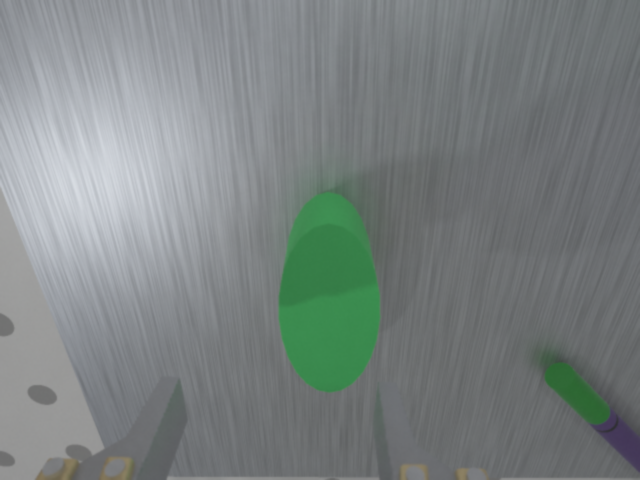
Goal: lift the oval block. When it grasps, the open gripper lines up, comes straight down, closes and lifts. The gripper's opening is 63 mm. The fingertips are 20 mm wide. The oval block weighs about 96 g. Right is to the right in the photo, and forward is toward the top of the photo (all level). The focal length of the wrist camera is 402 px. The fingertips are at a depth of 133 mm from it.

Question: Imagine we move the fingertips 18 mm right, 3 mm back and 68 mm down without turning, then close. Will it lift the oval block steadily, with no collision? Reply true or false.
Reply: true
